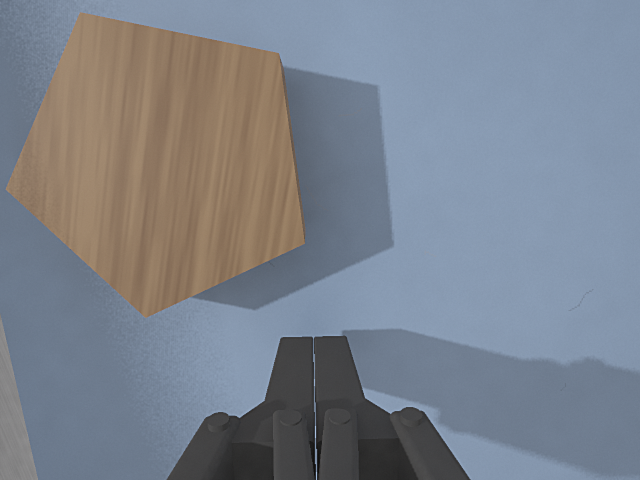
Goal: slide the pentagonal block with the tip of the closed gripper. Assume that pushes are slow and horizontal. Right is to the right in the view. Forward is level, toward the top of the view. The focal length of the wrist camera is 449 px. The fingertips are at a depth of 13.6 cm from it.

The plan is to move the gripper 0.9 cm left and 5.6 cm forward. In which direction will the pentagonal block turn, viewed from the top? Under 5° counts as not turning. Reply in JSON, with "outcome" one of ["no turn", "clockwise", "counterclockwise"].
{"outcome": "counterclockwise"}
